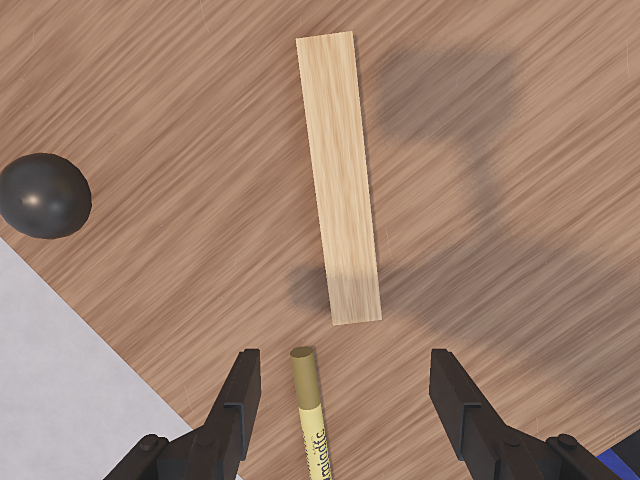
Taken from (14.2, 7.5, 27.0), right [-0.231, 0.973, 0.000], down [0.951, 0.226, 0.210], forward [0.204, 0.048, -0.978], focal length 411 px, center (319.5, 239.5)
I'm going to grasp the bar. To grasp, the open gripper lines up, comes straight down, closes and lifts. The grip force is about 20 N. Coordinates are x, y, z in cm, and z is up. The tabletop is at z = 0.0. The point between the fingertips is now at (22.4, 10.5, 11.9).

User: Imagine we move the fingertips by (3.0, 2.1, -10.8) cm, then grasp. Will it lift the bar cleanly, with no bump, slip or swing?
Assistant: No

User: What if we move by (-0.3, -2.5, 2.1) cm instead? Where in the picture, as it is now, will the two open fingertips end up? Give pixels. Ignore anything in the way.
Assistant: (184, 381) and (379, 381)

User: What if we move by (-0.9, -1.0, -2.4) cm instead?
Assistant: (249, 322) and (399, 322)

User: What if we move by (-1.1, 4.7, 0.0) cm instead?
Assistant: (380, 371) and (549, 371)

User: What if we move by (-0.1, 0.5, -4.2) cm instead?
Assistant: (283, 328) and (418, 328)

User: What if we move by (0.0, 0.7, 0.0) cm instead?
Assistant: (276, 375) and (445, 375)

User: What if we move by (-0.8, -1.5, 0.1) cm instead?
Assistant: (226, 348) and (398, 348)

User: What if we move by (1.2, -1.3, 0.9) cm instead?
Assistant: (218, 405) and (394, 404)
